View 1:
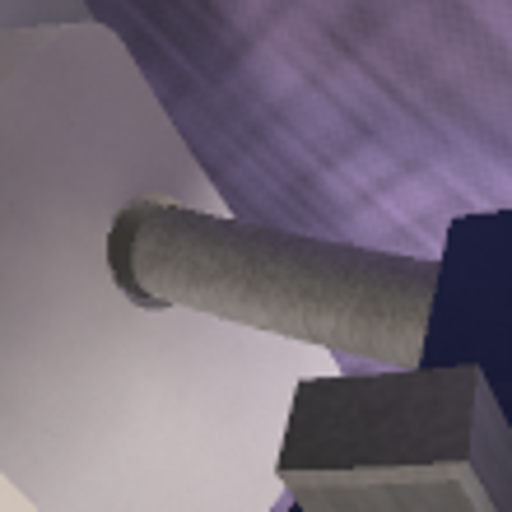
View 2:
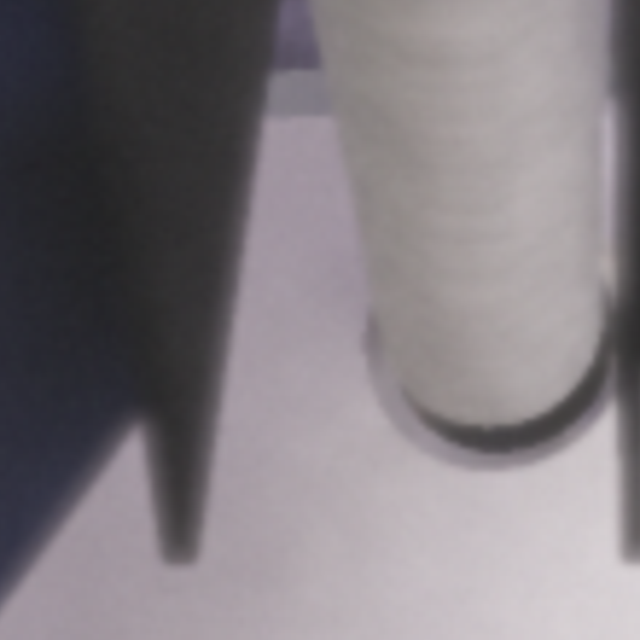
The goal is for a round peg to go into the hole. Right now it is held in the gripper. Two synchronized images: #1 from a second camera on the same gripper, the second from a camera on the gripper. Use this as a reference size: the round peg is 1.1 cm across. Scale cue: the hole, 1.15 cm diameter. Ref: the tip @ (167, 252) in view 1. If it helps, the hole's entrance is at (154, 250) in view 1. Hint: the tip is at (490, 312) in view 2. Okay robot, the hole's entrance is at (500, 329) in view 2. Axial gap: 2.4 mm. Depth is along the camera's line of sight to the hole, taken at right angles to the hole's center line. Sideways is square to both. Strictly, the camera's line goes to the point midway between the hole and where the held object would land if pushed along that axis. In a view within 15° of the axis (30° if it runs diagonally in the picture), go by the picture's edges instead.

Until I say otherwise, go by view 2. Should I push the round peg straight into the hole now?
No. Swing the round peg's back end 7.9 degrees to the left and 5.4 degrees away from the viewer, pivoting on its tip. Then guide it straight in.
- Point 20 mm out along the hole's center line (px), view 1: (273, 262)
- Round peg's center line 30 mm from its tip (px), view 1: (381, 306)
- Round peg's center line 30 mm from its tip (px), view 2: (466, 57)
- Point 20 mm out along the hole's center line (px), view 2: (411, 174)
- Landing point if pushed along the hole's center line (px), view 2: (499, 329)
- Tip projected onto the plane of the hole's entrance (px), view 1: (154, 250)
